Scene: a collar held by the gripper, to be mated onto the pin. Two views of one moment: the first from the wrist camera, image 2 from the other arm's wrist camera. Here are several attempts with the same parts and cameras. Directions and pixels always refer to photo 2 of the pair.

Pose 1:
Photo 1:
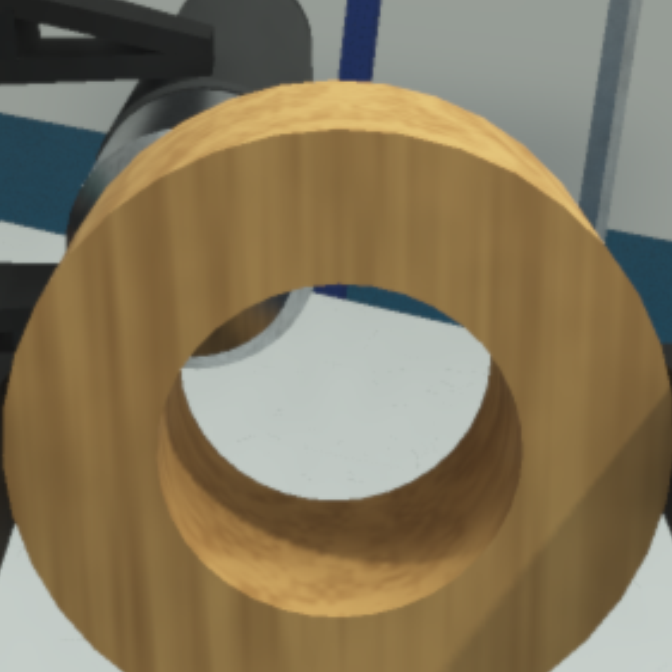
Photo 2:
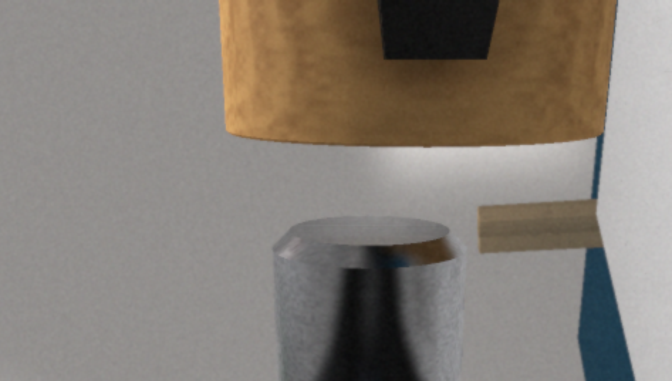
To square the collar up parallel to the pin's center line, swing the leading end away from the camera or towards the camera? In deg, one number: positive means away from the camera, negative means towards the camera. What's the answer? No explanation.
-1
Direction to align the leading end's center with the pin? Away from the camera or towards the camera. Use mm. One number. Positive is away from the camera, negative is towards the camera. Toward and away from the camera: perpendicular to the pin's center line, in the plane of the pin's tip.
-12.6
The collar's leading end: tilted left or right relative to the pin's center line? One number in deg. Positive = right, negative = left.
0
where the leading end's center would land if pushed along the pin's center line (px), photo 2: [410, 211]
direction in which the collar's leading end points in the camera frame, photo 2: [0.00, 0.94, 0.33]
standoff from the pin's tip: 10.4 mm

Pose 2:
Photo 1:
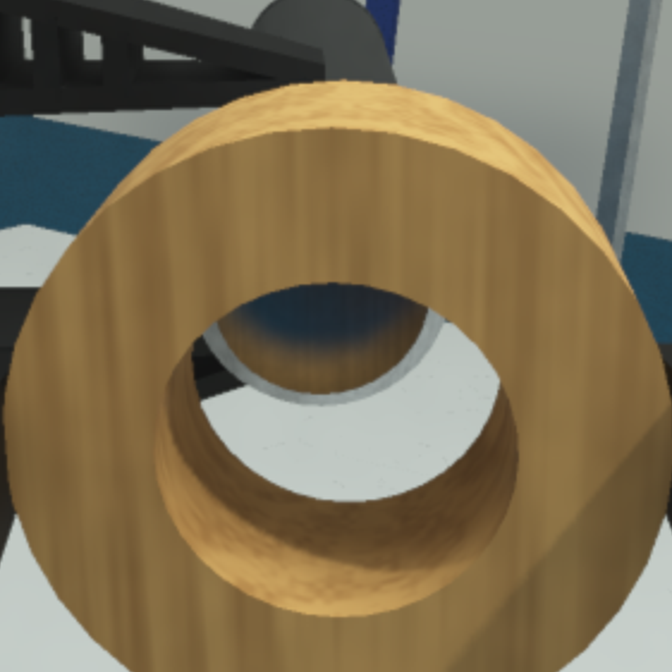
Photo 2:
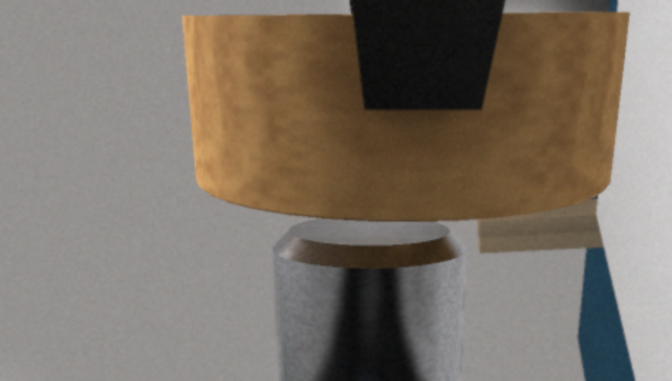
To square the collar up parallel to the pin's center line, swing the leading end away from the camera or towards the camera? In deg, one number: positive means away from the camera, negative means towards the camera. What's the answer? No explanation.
-4
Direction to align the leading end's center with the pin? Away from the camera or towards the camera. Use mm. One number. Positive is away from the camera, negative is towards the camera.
-2.1
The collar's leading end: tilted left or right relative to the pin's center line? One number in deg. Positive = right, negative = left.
0
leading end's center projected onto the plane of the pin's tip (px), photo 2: [399, 226]
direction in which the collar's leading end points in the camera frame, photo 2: [0.01, 0.92, 0.38]
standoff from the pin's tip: 6.1 mm

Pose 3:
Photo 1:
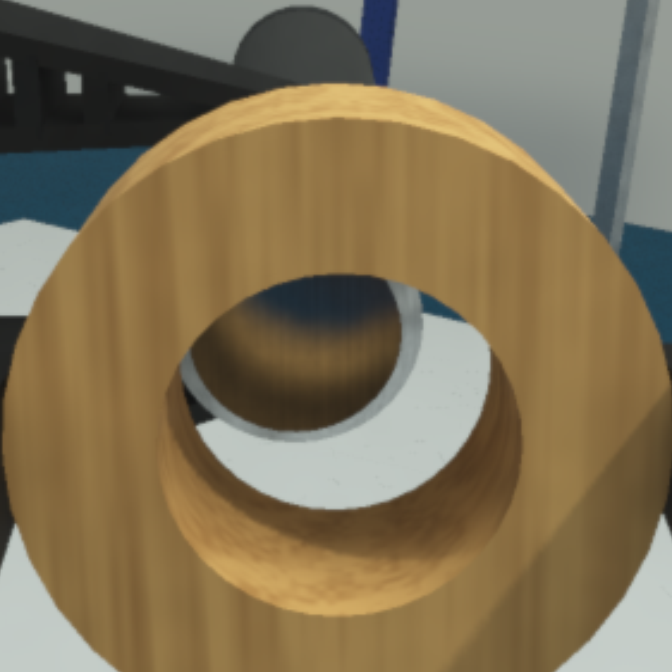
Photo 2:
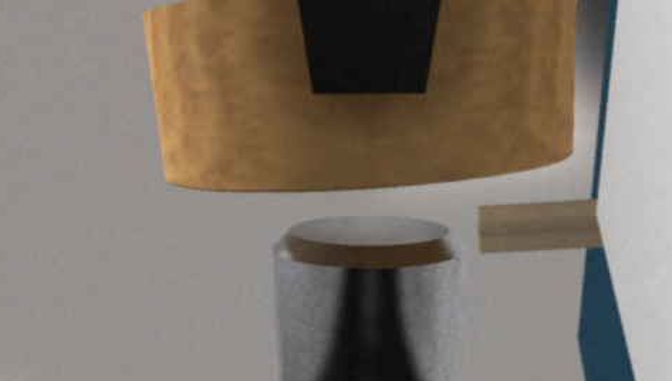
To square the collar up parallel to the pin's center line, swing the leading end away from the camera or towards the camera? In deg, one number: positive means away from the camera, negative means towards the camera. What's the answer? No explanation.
0
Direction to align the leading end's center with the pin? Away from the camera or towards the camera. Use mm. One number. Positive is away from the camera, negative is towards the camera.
-3.4
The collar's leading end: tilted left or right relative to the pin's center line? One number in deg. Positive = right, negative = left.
4
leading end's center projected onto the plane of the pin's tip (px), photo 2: [367, 223]
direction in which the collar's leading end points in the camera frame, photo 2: [0.07, 0.95, 0.32]
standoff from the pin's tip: 7.3 mm
